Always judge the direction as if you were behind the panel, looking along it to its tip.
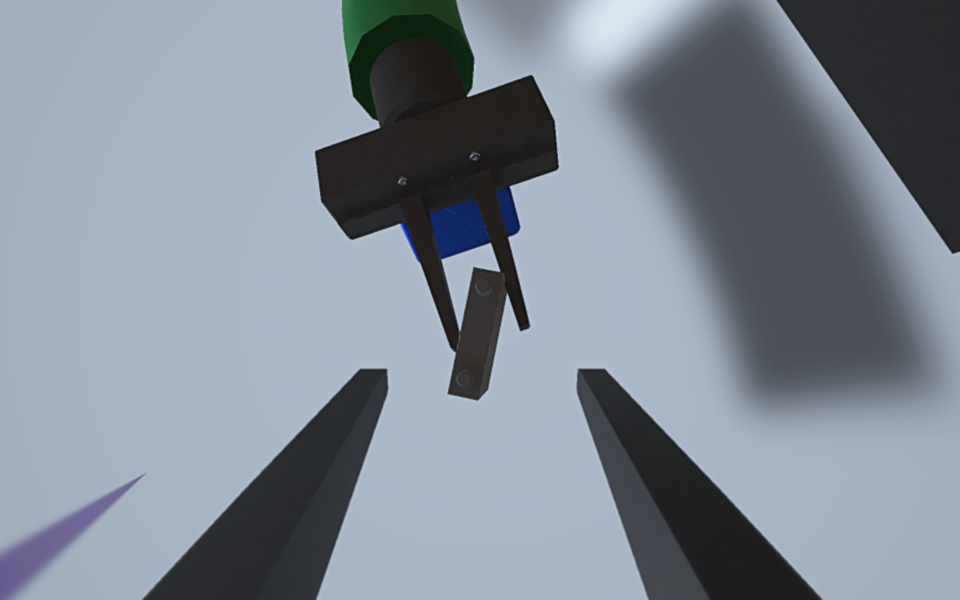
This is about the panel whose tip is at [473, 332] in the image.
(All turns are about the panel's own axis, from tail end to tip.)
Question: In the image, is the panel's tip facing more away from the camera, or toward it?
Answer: toward
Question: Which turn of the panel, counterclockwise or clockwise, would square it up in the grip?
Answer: clockwise
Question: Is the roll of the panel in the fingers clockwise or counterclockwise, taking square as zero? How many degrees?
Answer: 29° counterclockwise
